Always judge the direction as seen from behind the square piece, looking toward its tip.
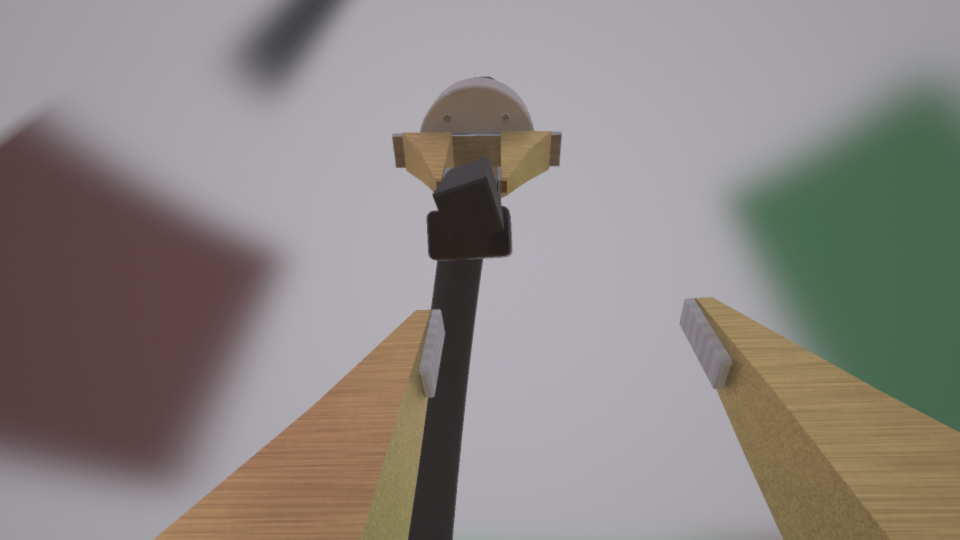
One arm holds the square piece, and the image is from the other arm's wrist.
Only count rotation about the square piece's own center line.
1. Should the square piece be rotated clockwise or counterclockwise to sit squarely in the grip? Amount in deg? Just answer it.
counterclockwise, 18°
